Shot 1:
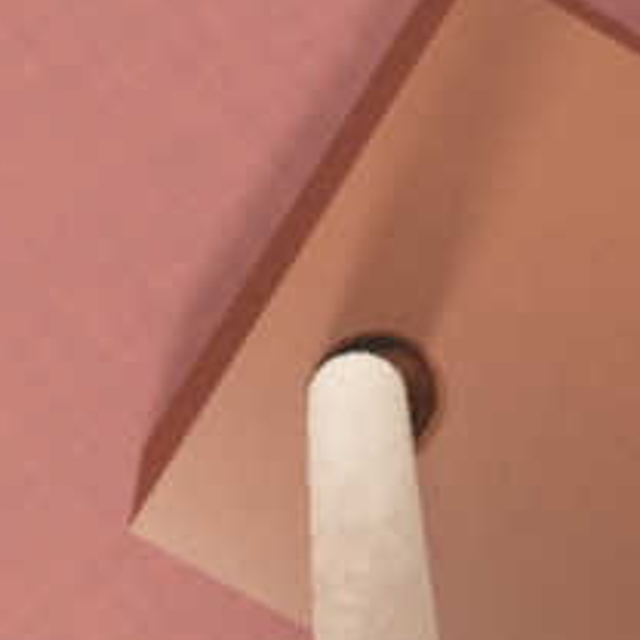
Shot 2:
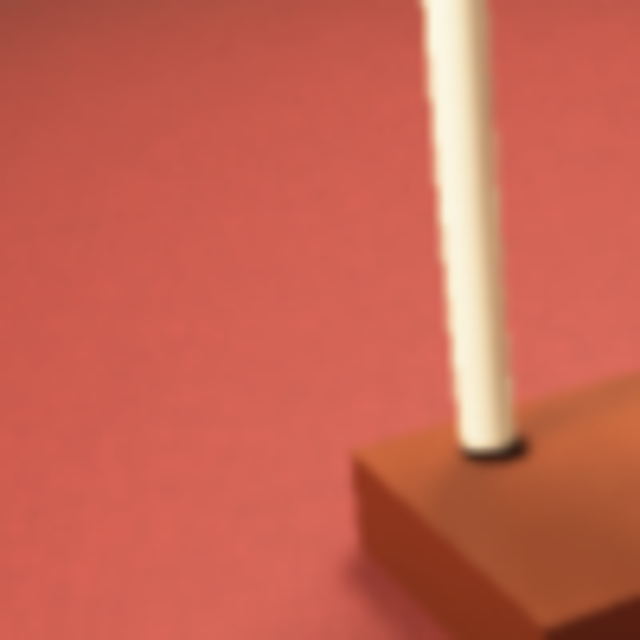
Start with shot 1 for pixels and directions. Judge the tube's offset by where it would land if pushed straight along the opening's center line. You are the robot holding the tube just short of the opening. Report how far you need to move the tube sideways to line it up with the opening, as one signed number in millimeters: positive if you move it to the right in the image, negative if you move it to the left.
+2.1 mm

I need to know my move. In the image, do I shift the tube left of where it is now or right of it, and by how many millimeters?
Right of it, 2.1 mm

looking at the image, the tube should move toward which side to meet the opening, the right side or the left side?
the right side

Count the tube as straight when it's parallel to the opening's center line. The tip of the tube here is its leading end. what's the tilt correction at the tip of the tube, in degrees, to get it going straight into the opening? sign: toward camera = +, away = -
-6°

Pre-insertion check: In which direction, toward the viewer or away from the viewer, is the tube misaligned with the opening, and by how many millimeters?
Toward the viewer, 1.0 mm

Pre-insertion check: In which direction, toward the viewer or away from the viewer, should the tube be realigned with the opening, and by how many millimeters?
Away from the viewer, 1.0 mm

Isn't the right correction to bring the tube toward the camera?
No
